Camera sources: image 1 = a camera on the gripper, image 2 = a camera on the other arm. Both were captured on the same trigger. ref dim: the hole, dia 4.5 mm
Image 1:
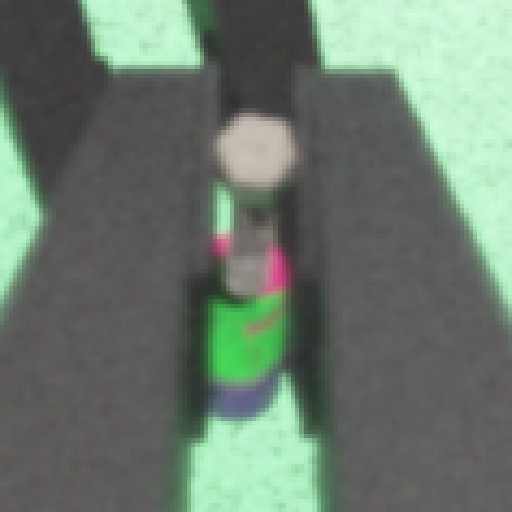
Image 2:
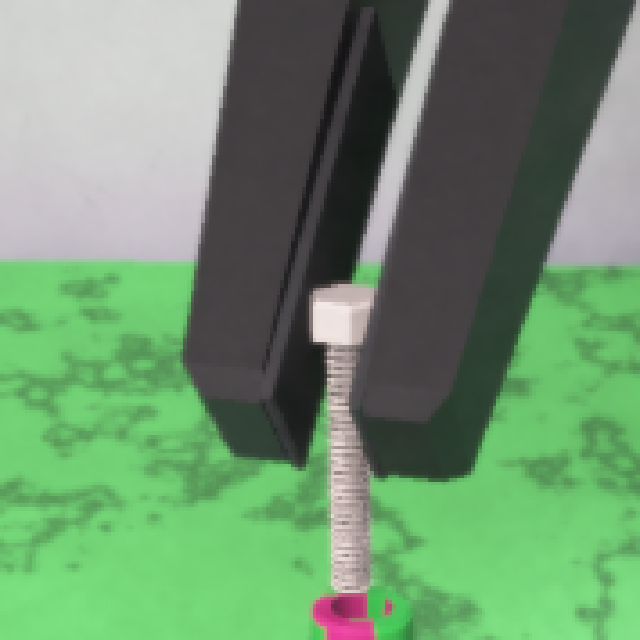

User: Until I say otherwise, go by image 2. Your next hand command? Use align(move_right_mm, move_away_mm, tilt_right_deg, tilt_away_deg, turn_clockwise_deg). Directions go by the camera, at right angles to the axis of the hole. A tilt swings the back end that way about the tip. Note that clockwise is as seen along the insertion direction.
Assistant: align(0.8, -0.7, 1, -1, 0)
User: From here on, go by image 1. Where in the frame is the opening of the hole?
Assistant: (234, 278)
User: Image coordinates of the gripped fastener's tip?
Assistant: (248, 277)
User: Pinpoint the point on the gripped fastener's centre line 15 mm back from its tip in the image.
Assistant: (254, 191)
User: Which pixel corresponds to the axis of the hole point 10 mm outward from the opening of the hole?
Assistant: (234, 222)
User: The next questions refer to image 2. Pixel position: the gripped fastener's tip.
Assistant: (351, 585)
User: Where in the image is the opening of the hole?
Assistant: (362, 606)
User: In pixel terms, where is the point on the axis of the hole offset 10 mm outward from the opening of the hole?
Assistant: (364, 474)
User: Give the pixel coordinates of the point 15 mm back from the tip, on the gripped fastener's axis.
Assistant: (348, 380)
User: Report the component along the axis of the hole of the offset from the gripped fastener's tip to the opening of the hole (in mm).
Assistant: 1.3
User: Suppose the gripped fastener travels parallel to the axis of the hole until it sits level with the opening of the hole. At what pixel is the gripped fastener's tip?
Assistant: (351, 601)
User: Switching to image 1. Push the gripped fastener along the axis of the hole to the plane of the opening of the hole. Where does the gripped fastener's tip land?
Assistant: (248, 284)
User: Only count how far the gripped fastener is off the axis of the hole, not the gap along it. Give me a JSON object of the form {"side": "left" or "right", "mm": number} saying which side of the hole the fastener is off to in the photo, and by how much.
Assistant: {"side": "right", "mm": 0.9}
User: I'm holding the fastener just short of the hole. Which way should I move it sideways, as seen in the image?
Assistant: Left.
